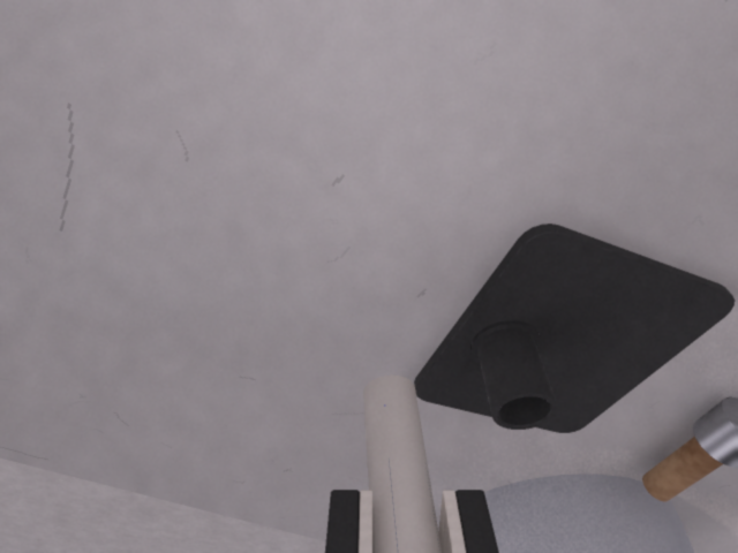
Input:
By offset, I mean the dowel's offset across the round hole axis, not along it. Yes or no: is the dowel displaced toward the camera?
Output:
Yes

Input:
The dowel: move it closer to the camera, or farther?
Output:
Farther

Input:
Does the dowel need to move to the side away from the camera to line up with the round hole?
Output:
Yes

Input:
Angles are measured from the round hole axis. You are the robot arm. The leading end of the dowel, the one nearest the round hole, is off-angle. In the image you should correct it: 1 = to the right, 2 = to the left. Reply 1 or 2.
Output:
1

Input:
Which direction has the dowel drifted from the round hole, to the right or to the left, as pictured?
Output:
It has drifted to the left.

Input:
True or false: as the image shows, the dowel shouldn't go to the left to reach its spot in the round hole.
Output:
True

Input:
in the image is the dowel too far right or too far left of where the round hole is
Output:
too far left
